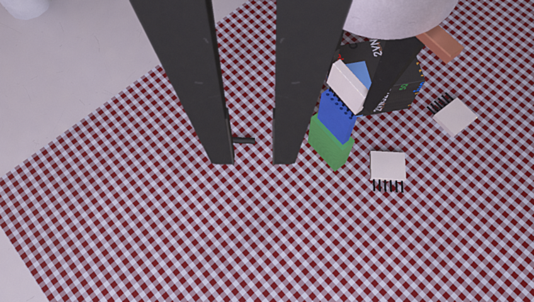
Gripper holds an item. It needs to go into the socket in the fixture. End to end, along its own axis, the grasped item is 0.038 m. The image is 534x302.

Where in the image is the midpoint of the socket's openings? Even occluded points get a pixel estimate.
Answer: (339, 105)
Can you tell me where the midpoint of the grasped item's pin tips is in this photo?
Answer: (340, 102)
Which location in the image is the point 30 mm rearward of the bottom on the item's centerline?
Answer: (349, 84)
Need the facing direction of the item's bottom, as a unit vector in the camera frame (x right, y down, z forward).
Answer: [-0.03, 0.32, 0.95]
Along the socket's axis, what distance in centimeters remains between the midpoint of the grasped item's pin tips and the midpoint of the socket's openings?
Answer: 0.26 cm
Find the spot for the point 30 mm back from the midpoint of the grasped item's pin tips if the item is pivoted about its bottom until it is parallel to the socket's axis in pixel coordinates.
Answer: (346, 81)
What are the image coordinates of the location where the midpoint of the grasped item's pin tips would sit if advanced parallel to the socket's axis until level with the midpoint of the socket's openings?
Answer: (340, 104)
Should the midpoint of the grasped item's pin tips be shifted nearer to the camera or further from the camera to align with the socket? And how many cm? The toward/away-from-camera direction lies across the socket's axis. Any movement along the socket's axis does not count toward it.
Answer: Nearer, 0.11 cm
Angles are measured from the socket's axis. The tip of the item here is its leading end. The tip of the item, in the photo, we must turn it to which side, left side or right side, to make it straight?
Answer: right
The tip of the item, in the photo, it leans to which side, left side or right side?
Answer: left
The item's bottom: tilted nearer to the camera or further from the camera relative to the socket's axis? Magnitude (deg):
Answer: Further, 2°
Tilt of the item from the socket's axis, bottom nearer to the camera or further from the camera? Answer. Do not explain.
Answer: Further
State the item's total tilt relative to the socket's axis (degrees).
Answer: 5°
